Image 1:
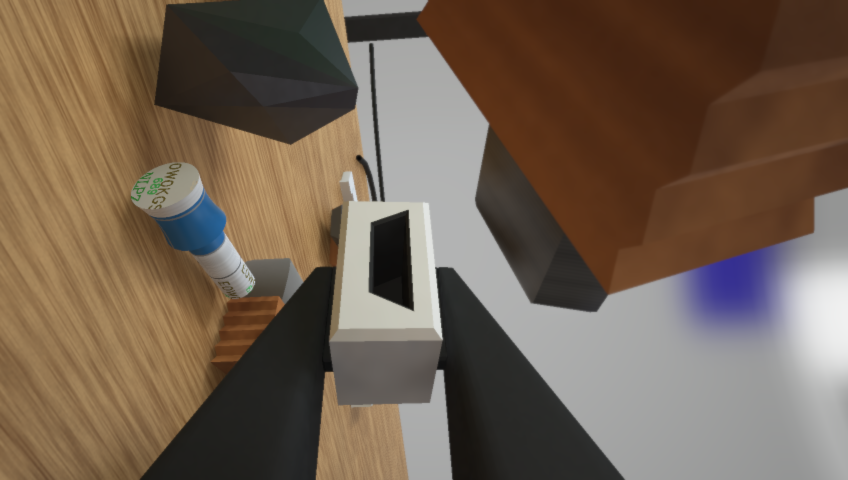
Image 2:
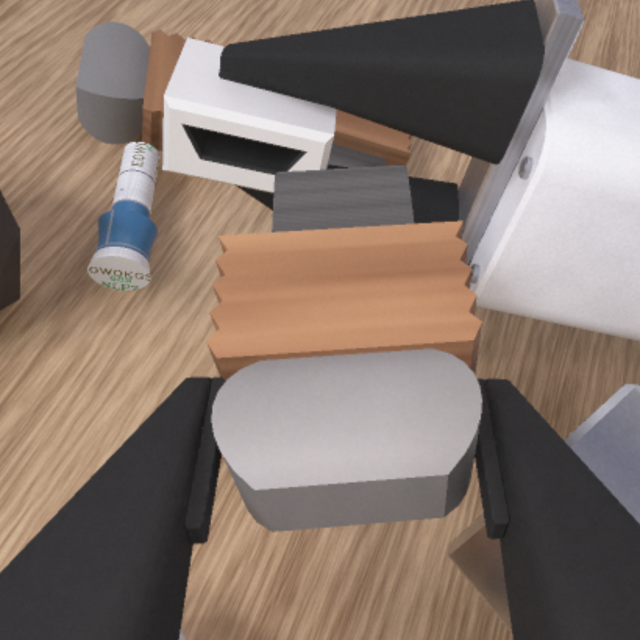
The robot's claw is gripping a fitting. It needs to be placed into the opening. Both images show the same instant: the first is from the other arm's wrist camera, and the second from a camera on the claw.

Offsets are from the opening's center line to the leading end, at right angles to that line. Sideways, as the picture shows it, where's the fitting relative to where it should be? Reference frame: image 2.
Too far right

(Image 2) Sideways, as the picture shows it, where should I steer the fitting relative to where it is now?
Further left

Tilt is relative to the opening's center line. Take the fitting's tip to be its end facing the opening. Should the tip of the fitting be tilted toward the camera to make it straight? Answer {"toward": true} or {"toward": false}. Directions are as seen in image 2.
{"toward": false}

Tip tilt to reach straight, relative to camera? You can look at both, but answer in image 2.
2.3° away from the camera.

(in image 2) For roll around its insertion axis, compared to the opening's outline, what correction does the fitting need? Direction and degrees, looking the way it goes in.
Clockwise 15.8°

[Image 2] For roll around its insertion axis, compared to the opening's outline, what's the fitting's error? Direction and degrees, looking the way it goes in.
Counterclockwise 15.8°

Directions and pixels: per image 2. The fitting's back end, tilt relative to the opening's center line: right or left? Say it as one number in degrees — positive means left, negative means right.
-4.9

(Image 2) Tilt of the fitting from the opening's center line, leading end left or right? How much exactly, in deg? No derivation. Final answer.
4.9° left

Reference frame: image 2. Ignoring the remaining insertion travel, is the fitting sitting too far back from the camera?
No.

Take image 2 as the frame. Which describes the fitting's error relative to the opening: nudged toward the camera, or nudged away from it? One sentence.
It's nudged toward the camera.

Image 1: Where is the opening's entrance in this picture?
(390, 254)

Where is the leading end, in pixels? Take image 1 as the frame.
(522, 245)

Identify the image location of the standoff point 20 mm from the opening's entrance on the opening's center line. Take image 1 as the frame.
(393, 175)

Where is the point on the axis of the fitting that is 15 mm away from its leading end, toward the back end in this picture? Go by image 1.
(552, 158)

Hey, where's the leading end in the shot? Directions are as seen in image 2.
(342, 181)

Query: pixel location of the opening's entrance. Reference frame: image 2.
(243, 153)

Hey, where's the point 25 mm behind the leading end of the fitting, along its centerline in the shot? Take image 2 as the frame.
(346, 279)

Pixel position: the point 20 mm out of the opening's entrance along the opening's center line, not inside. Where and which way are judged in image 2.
(229, 210)

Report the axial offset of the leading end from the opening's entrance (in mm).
24.8

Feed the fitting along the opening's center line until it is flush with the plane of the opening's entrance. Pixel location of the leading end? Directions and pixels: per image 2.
(348, 110)

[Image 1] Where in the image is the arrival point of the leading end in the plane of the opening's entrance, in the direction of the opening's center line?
(488, 343)

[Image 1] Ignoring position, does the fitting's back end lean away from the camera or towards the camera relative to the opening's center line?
towards

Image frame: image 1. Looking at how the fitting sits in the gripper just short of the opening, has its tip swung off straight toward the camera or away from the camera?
Its tip has swung 5.3° away from the camera.
